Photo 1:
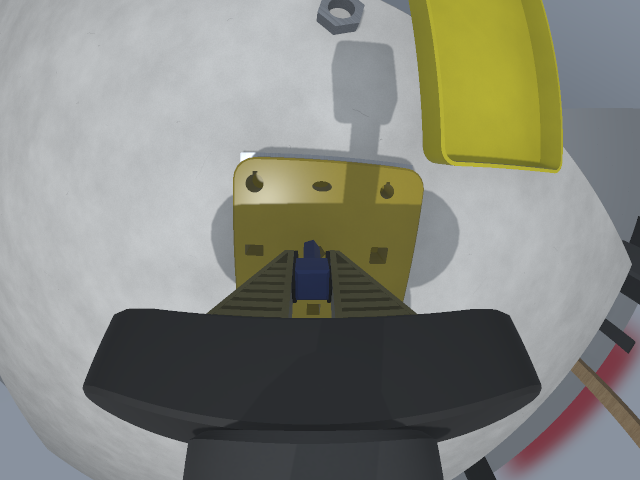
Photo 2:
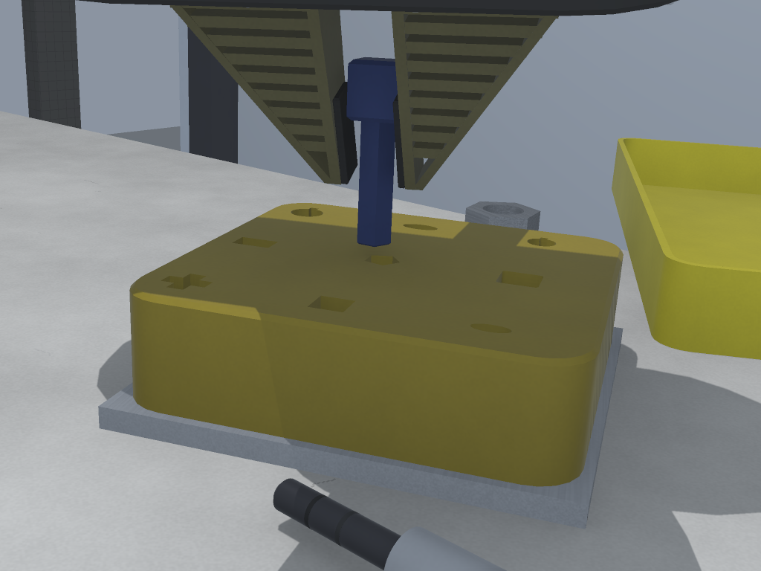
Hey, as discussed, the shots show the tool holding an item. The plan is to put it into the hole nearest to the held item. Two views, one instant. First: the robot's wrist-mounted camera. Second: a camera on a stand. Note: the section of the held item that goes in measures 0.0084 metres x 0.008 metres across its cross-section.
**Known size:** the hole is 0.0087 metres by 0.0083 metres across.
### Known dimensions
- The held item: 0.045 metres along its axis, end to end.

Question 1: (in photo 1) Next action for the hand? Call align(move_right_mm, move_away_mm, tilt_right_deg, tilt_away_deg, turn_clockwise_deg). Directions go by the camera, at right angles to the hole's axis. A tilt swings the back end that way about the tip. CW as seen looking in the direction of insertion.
align(3.1, 4.9, 1, 1, 3)
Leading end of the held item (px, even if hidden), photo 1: (310, 247)
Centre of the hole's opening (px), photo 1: (317, 253)
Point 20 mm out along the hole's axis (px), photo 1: (319, 268)
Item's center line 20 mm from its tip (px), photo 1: (311, 261)
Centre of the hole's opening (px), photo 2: (382, 259)
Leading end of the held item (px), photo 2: (373, 243)
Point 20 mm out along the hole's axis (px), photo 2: (386, 179)
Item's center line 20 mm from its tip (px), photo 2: (376, 163)
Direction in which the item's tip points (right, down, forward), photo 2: [-0.04, 0.96, 0.29]
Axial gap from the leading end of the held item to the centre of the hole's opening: 2.7 mm
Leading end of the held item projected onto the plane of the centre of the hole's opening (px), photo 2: (372, 253)
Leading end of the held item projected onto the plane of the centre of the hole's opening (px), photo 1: (310, 245)

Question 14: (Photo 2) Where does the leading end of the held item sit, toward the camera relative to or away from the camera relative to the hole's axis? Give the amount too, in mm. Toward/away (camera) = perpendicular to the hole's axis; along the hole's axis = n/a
Away, 5.3 mm
